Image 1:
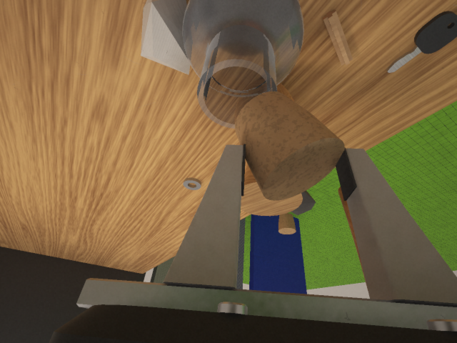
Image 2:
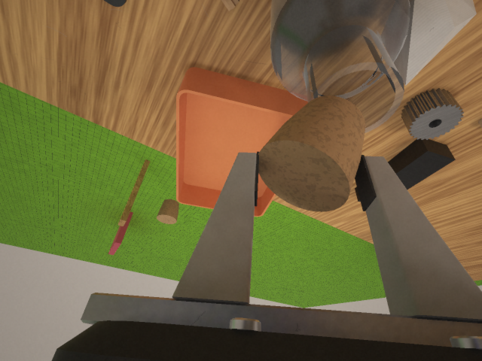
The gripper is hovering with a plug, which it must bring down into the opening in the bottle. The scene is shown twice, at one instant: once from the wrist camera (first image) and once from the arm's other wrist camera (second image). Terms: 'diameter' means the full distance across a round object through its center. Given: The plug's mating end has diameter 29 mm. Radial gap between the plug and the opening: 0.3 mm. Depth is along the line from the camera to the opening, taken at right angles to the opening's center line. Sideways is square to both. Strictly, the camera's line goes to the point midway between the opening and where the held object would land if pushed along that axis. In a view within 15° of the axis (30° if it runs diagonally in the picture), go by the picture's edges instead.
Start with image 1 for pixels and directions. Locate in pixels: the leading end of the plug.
[262, 118]
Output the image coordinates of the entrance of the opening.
[236, 98]
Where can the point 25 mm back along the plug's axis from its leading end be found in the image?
[295, 162]
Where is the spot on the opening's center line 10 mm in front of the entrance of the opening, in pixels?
[235, 113]
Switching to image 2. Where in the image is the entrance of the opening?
[354, 105]
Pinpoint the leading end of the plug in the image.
[330, 125]
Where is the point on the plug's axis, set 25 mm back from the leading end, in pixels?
[304, 169]
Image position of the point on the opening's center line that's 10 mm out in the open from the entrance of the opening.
[359, 121]
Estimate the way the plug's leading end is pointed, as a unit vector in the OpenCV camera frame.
[0.52, -0.70, 0.50]
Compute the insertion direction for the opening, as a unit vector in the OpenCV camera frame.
[0.07, -0.81, 0.59]
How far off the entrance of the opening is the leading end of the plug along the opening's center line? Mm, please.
13 mm
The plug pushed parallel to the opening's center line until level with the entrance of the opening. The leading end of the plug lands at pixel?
[326, 104]
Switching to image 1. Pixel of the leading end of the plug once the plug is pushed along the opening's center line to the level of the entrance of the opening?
[262, 99]
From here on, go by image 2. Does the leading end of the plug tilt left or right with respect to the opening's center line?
right
